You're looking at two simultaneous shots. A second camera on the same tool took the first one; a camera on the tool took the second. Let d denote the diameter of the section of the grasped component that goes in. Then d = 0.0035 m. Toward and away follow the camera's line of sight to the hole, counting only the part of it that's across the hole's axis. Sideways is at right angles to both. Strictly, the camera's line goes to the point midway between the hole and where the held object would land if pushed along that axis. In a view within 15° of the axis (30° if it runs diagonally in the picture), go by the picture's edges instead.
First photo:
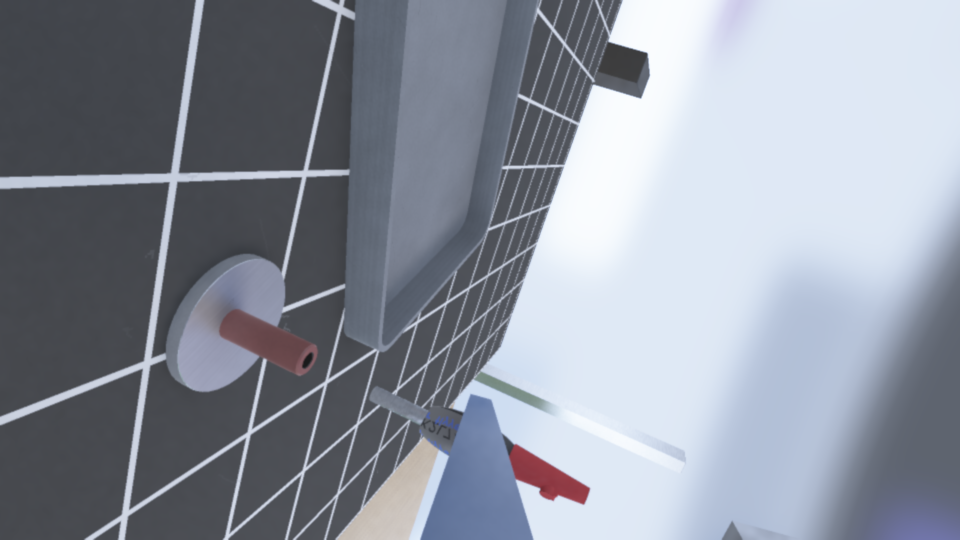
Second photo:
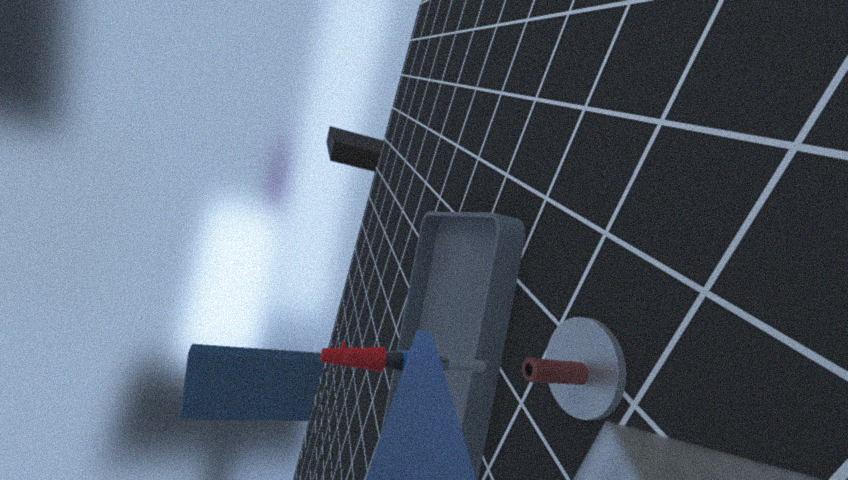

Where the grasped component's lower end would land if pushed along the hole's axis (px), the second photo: [528, 369]
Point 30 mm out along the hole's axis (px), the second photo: [449, 364]
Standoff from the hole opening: 18 mm
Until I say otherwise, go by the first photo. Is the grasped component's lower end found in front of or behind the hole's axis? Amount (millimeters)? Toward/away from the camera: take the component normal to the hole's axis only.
0 mm
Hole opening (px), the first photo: [308, 360]
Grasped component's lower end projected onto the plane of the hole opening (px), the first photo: [307, 361]
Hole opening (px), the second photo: [528, 369]
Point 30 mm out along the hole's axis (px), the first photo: [419, 414]
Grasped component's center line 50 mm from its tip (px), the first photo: [579, 492]
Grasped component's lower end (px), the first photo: [373, 393]
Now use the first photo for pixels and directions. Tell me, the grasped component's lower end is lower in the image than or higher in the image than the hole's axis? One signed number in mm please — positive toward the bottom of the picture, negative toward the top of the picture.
0
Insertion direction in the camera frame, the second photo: [0.92, 0.17, 0.35]
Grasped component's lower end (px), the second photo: [482, 366]
